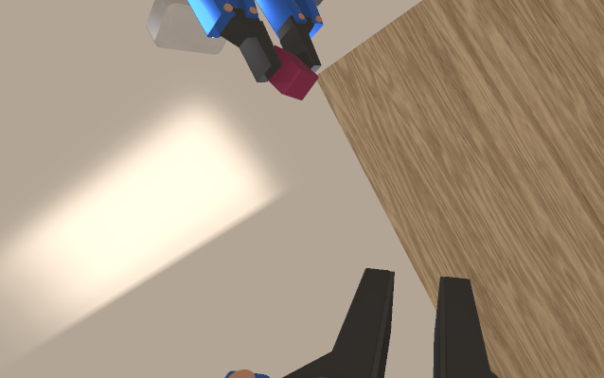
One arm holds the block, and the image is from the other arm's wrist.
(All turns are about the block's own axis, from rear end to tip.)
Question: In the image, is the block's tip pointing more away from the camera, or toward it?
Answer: Toward

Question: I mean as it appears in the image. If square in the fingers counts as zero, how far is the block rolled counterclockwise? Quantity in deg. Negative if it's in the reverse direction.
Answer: -20

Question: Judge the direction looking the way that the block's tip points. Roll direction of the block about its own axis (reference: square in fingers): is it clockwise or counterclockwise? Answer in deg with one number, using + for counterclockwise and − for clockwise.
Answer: +20

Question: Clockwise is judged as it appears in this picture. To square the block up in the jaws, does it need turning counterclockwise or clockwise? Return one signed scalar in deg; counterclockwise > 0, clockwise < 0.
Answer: +20
